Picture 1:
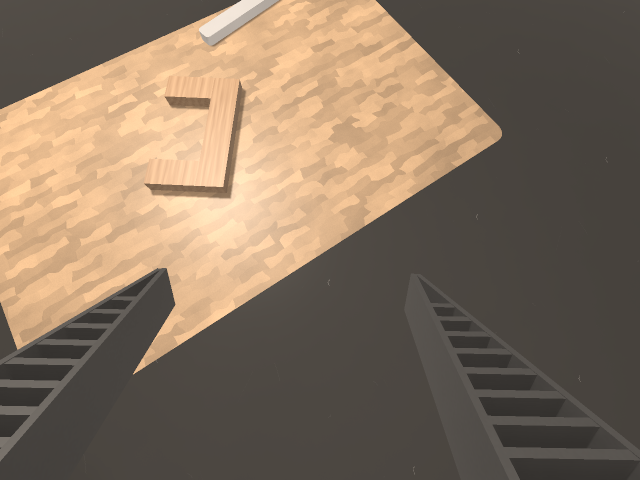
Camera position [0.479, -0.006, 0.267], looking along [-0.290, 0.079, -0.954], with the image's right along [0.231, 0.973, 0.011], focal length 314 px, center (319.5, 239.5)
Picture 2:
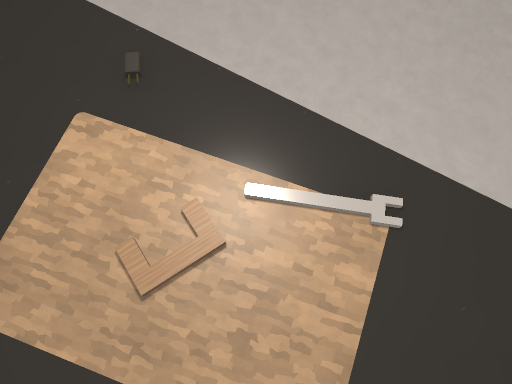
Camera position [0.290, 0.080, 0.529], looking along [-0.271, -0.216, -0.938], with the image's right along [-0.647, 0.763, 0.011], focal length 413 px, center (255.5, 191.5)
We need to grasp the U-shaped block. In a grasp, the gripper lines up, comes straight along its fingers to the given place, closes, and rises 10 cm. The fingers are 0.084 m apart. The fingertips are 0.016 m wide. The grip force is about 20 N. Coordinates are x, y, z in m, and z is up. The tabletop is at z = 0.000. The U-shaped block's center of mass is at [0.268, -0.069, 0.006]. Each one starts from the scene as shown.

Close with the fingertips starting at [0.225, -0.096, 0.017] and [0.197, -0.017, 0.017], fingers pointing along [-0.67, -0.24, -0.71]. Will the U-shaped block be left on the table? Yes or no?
Yes

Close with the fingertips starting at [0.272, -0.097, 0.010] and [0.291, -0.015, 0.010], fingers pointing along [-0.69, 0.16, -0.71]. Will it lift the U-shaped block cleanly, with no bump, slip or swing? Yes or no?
Yes

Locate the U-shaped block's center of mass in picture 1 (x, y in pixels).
[204, 132]

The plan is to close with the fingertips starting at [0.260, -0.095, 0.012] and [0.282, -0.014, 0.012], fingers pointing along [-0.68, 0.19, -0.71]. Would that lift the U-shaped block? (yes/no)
yes

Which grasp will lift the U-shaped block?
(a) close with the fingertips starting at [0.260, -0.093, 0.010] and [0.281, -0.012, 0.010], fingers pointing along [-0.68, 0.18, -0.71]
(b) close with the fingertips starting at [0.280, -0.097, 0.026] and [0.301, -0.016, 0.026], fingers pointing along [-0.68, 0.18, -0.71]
(a)

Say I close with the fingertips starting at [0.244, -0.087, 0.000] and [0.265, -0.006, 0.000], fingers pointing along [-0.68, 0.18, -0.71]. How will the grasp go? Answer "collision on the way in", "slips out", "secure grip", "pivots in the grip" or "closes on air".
collision on the way in

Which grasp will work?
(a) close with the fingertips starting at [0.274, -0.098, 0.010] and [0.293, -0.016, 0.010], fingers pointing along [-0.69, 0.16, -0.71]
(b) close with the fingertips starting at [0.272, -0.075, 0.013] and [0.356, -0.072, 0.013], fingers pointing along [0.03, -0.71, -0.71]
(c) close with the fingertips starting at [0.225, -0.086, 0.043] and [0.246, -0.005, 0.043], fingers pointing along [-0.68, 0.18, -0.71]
(a)

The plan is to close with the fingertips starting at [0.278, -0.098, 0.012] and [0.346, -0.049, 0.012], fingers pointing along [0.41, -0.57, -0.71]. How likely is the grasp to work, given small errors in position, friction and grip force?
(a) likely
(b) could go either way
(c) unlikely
b
